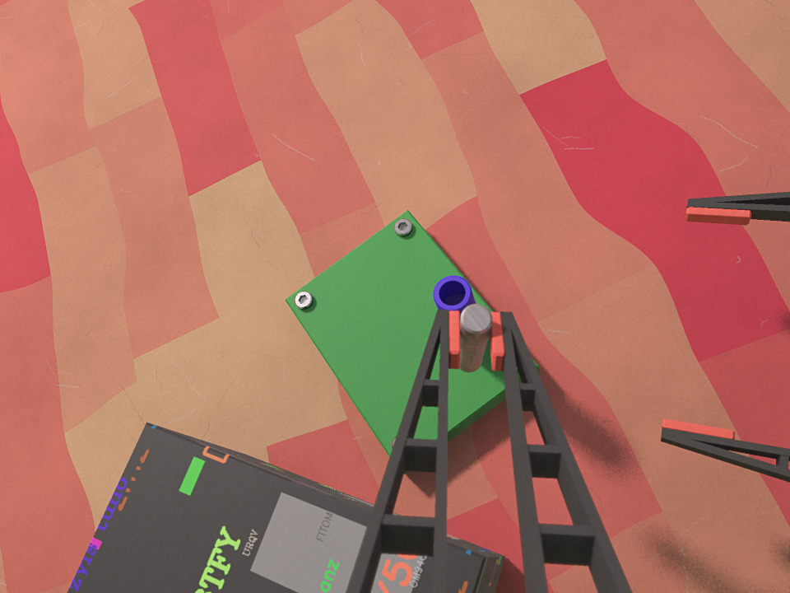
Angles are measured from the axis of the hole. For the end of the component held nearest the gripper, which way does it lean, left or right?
right
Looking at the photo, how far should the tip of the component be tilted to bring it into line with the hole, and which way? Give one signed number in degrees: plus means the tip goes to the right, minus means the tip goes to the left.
9°
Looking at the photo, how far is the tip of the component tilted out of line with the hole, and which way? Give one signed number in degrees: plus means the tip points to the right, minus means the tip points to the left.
-9°
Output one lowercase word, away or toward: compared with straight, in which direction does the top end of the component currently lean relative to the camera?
toward
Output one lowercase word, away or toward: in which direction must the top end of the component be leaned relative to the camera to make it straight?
away
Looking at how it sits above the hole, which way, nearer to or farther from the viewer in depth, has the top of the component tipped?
Toward the viewer
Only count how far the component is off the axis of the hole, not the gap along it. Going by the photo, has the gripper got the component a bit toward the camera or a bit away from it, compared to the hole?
A bit toward the camera, 20 mm.
